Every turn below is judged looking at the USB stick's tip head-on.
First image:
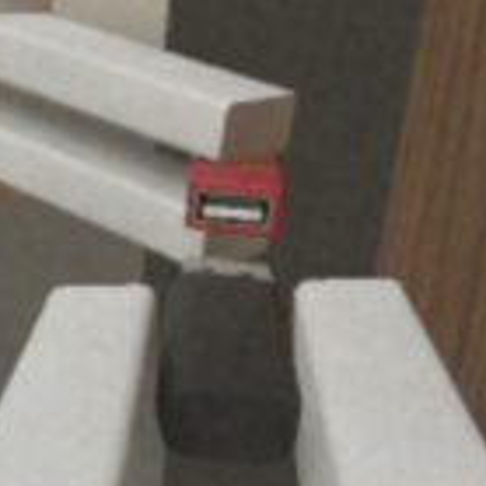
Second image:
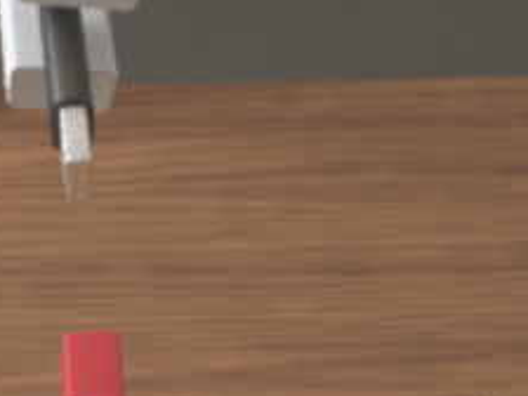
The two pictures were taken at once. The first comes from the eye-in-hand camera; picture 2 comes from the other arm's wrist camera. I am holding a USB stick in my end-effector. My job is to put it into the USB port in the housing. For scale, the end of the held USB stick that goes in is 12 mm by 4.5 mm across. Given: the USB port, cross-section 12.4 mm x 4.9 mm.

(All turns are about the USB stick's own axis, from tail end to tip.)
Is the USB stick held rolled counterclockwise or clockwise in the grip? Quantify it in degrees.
9.1 degrees counterclockwise
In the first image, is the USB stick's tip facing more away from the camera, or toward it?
away
